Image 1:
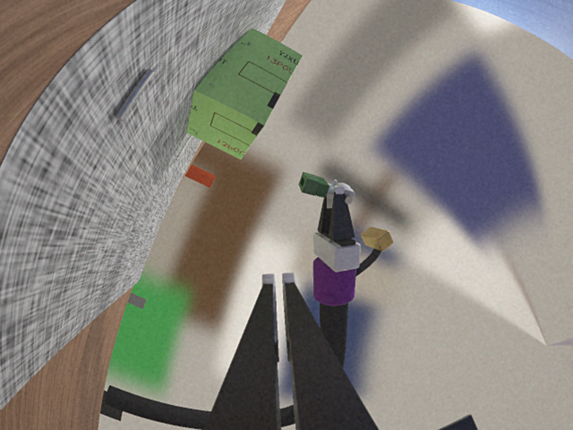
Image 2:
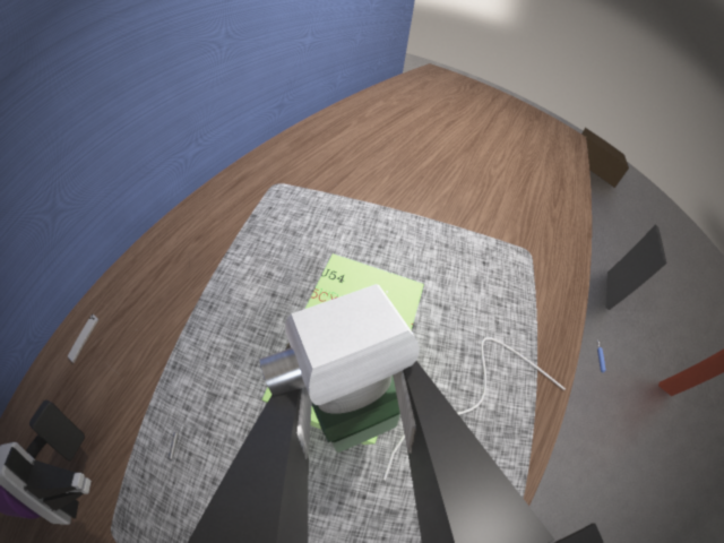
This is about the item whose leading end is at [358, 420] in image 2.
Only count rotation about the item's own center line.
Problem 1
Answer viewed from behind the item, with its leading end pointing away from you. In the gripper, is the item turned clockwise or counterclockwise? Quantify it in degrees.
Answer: 21° counterclockwise
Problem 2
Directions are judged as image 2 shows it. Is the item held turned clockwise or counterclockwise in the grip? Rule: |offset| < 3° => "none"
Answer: counterclockwise
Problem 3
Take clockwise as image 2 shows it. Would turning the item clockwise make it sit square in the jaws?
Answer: yes
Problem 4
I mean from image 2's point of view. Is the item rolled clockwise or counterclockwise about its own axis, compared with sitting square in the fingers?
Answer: counterclockwise
